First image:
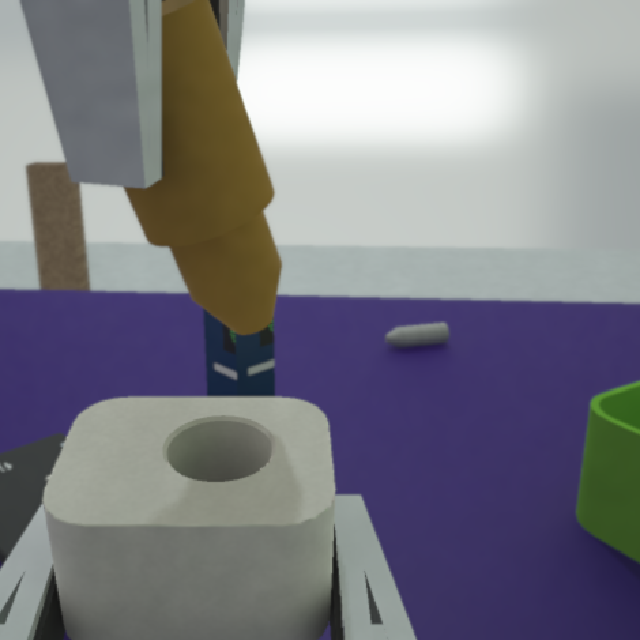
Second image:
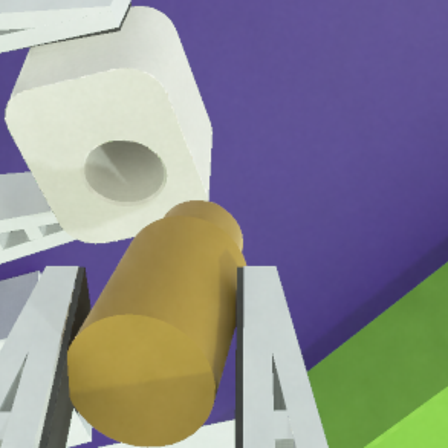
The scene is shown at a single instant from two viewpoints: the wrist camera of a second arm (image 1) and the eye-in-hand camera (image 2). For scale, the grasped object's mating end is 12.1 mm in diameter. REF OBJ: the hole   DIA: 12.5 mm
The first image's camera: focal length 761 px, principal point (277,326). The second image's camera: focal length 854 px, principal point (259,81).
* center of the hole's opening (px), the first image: (219,446)
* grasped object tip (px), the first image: (253,322)
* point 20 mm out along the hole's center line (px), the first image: (213,291)
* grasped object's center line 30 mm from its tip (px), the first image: (163,95)
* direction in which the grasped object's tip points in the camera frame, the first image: [0.31, 0.82, 0.48]
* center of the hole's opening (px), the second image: (123,173)
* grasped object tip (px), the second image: (209,218)
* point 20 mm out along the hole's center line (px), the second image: (106,268)
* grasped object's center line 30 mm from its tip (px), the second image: (158,336)
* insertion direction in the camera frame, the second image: [-0.01, -0.55, 0.83]
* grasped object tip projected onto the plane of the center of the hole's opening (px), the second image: (211,174)
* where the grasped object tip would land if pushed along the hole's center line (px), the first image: (254,389)

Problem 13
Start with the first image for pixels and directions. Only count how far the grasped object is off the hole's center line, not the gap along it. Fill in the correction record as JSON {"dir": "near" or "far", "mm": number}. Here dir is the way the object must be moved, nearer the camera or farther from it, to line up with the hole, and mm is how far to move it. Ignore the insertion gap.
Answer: {"dir": "near", "mm": 12.8}

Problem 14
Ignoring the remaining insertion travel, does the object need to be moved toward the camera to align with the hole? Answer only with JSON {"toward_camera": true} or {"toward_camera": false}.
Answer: {"toward_camera": true}

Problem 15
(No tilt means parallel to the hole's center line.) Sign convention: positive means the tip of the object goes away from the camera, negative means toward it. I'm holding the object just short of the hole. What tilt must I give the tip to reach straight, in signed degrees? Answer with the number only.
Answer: -3

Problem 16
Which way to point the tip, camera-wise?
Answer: Toward the camera.
